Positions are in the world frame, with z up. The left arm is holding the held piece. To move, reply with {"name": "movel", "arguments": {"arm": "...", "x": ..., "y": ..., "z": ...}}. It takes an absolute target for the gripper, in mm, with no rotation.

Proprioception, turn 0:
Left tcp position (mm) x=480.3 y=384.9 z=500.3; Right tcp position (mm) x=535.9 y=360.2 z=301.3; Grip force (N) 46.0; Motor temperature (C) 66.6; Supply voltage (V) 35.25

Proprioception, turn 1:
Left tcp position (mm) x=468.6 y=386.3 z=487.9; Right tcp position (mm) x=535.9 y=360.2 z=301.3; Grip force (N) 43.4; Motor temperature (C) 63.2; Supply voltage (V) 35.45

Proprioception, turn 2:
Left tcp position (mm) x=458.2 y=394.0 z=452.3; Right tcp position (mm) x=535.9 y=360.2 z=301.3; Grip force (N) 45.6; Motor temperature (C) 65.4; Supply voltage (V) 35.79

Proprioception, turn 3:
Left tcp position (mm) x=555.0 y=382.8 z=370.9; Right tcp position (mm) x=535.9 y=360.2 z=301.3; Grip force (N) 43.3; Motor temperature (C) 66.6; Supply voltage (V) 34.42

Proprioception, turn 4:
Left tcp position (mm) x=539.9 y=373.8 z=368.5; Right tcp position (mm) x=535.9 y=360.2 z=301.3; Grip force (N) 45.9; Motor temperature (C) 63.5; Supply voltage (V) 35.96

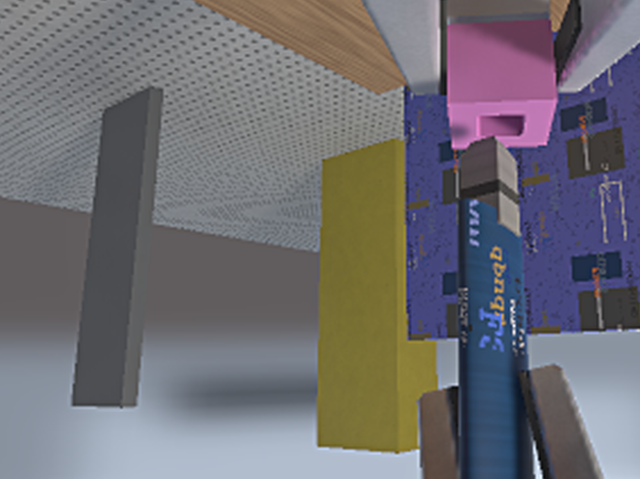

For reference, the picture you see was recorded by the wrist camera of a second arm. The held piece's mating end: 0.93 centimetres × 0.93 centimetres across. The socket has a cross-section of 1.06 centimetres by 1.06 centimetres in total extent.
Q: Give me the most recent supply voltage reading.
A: 35.96 V
